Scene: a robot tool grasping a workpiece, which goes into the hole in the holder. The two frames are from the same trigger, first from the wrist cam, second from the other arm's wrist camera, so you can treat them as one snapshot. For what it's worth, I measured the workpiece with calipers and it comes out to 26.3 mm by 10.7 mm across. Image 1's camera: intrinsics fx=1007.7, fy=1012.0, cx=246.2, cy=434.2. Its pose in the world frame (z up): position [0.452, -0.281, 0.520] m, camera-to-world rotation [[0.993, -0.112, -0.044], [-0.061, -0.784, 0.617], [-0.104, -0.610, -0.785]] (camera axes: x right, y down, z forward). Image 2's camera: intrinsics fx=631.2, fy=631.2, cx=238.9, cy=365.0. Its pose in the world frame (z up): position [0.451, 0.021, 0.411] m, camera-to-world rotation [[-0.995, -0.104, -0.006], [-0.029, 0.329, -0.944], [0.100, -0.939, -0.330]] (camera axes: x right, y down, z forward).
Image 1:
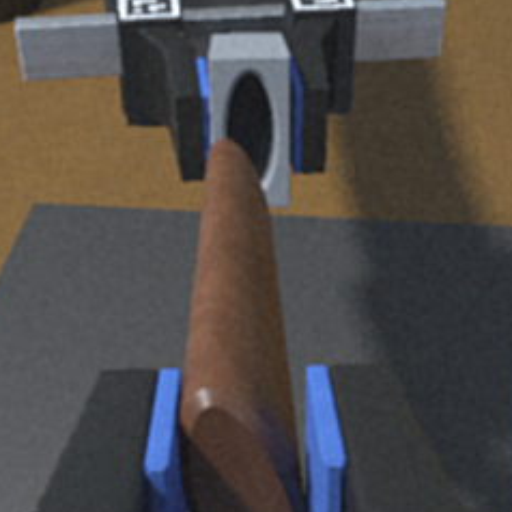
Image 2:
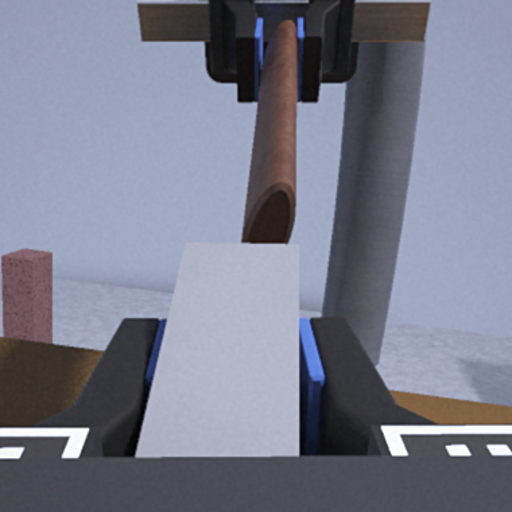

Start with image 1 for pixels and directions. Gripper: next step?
Twist the workpiece 16° clockwise, as seen from its back end. Shift the workpiece 0.3 cm to the right and 0.6 cm toward the top of the picture. Then push it straight in.

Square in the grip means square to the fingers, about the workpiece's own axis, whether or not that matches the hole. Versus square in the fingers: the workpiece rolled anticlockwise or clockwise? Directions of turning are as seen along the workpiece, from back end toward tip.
anticlockwise
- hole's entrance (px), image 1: (250, 135)
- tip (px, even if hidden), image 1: (239, 203)
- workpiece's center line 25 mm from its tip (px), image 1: (240, 239)
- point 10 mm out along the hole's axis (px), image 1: (251, 143)
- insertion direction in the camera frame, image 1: [-0.01, -0.45, 0.89]
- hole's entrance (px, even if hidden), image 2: (243, 323)
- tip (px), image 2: (267, 236)
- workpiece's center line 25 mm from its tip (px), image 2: (270, 182)
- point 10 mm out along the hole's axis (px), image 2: (247, 288)
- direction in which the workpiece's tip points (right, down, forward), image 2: [-0.07, 0.69, -0.72]
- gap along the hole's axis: 3.8 cm
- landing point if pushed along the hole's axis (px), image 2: (259, 349)
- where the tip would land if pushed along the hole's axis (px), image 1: (238, 162)
